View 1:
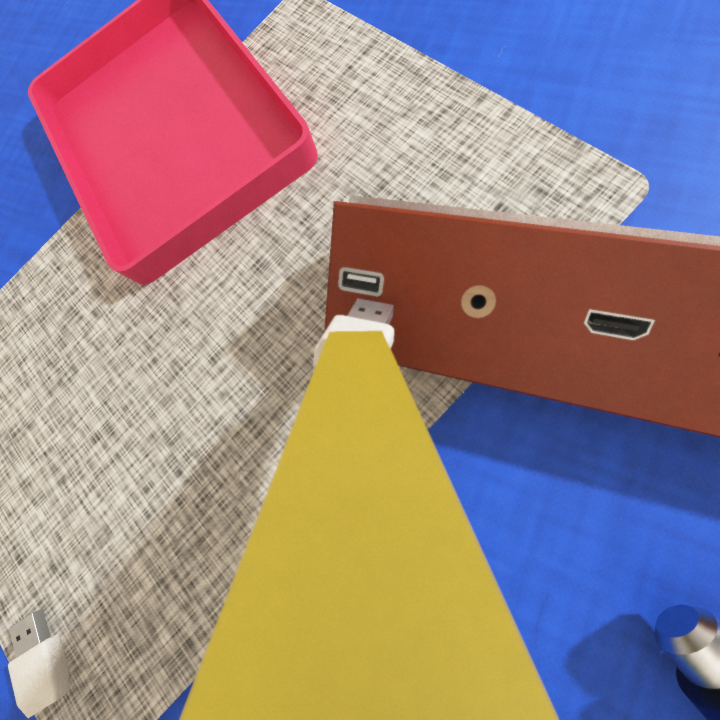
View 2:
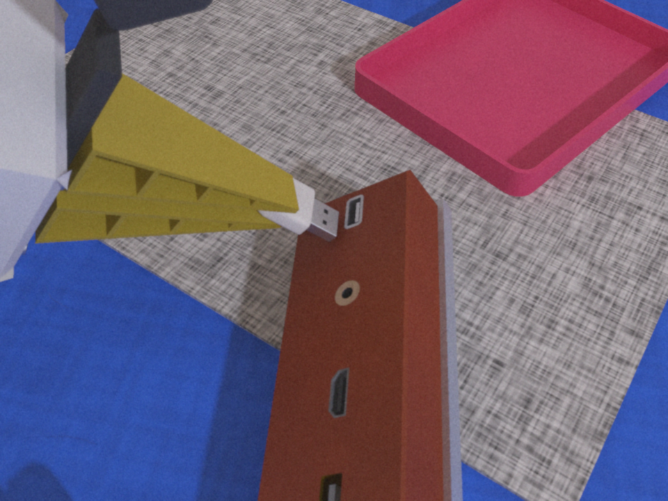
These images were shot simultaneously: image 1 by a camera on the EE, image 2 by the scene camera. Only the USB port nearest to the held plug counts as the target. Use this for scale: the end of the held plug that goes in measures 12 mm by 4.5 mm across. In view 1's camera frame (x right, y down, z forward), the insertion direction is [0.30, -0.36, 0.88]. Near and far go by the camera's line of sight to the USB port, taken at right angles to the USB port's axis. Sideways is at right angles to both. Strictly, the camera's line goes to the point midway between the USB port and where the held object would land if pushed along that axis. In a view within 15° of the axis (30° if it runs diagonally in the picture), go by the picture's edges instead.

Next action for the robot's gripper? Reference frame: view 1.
Swing the held plug's rear end 2° right and 20° toward the top of the picture, pivoting on its leading end. Shift the held plug 5.5 mm left and 7.5 mm toward the top of the picture. Then slide it straight in.

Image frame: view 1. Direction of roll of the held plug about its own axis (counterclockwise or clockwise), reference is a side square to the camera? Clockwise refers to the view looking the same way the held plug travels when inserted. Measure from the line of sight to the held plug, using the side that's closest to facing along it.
counterclockwise

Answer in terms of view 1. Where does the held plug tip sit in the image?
(375, 307)

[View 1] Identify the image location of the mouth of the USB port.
(360, 281)

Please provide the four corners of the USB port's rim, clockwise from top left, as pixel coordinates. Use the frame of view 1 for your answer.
(343, 270), (380, 276), (378, 292), (341, 286)

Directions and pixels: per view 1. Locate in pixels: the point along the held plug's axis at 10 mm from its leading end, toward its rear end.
(365, 325)

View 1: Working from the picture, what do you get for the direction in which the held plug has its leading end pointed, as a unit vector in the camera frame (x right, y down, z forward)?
[0.32, -0.66, 0.68]

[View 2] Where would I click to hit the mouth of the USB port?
(354, 211)

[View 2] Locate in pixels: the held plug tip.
(334, 227)

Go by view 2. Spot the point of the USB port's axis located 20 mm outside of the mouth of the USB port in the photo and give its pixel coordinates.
(323, 177)

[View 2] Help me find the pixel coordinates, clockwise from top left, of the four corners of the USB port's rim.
(349, 201), (360, 196), (359, 222), (347, 226)

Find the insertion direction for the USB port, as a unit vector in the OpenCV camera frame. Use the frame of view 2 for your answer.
[0.55, 0.56, 0.62]

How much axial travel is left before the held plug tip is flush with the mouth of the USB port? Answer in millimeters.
2.0 mm

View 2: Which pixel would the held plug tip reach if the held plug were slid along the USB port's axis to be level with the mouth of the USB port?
(337, 230)

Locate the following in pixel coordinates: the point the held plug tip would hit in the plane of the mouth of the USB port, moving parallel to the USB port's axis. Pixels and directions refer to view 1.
(376, 305)
